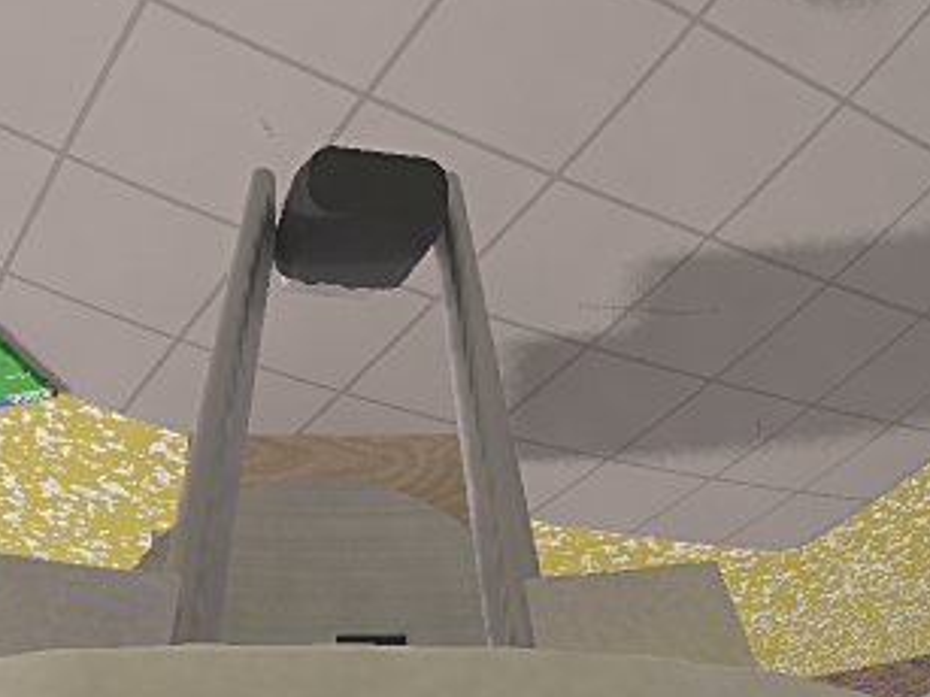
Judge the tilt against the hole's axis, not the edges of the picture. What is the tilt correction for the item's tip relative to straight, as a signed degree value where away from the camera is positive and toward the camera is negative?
-22°
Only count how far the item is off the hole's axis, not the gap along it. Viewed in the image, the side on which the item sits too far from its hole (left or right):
Left
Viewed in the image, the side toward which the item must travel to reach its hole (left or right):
Right
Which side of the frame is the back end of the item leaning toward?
Right
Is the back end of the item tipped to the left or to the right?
right
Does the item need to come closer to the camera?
Yes.
